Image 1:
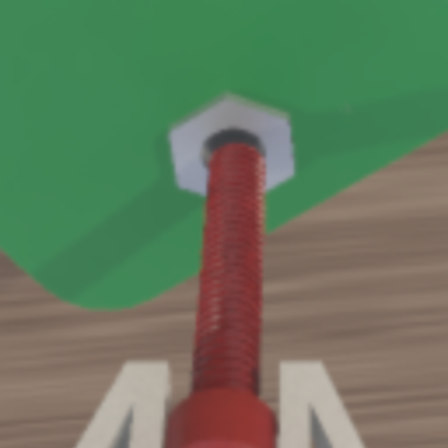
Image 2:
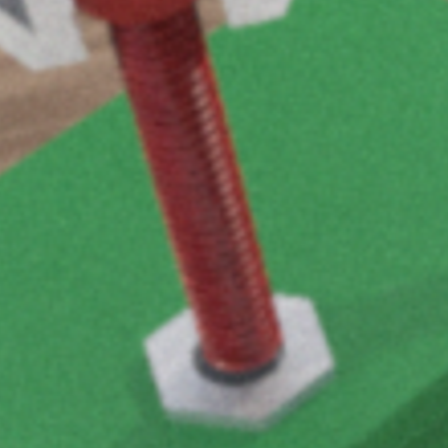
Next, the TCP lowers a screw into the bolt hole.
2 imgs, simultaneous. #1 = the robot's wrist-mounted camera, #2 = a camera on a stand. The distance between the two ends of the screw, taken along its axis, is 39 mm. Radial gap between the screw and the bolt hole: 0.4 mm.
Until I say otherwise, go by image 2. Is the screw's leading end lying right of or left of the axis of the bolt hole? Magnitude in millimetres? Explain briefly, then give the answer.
Tip at (242, 343), bolt hole at (238, 352)
Gap along the axis ≈ 1.2 mm
Pushed straight in, it lands at (245, 355)
Its miss has a component of 5.9 px right
Scale that way ≈ 14.11 px/mm
Offset = 5.9 / 14.11 = 0.4 mm
Answer: 0.4 mm right
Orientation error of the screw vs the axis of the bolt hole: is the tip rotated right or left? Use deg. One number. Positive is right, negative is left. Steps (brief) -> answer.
Tip at (242, 343)
30 mm back along its center line: (153, 19)
If it were straight, that would be at (180, 16)
The difference has a component of 27.4 px left
At about 15.83 px/mm, that's 27.4 / 15.83 = 1.7 mm
Its back end leans asin(1.7 / 30) = 3° that way, so its tip points right
Answer: 3
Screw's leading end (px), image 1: (237, 164)
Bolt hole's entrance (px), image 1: (232, 154)
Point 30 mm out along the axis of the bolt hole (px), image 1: (240, 380)
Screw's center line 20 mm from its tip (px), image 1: (229, 307)
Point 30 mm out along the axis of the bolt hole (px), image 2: (175, 28)
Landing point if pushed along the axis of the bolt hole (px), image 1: (236, 157)
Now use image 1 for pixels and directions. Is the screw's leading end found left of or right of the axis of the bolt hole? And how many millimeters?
0.4 mm right
